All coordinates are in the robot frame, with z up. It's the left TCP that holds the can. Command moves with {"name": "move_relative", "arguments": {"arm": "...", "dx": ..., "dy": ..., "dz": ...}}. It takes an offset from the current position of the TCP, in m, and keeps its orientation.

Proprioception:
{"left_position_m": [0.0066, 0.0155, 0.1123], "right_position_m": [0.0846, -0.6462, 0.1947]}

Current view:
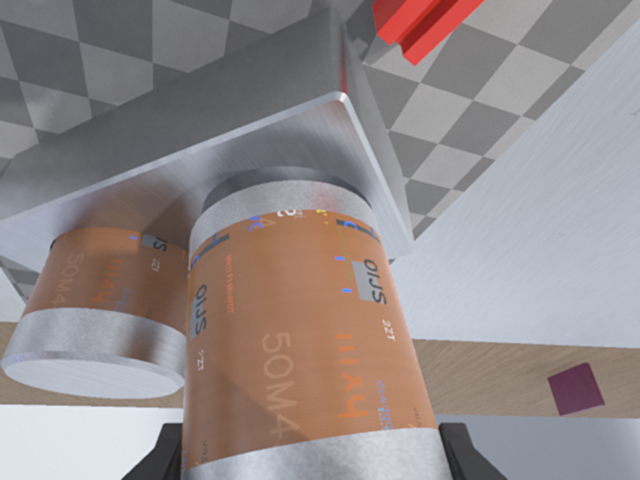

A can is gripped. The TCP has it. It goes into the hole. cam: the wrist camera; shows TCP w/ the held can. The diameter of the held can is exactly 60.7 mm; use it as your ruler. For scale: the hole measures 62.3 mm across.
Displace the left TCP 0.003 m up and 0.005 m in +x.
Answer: {"name": "move_relative", "arguments": {"arm": "left", "dx": 0.0050, "dy": 0.0000, "dz": 0.0030}}

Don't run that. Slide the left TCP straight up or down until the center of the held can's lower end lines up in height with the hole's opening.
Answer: {"name": "move_relative", "arguments": {"arm": "left", "dx": 0.0000, "dy": 0.0000, "dz": -0.0106}}
